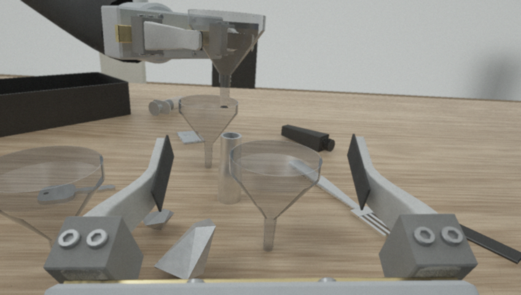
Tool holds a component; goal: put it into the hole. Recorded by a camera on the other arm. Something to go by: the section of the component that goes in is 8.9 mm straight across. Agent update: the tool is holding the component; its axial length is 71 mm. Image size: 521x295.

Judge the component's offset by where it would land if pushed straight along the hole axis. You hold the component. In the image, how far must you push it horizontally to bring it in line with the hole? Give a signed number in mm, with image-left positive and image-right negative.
-6.3 mm
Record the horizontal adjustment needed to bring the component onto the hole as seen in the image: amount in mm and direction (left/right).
6.3 mm right
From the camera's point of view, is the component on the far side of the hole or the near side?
The far side
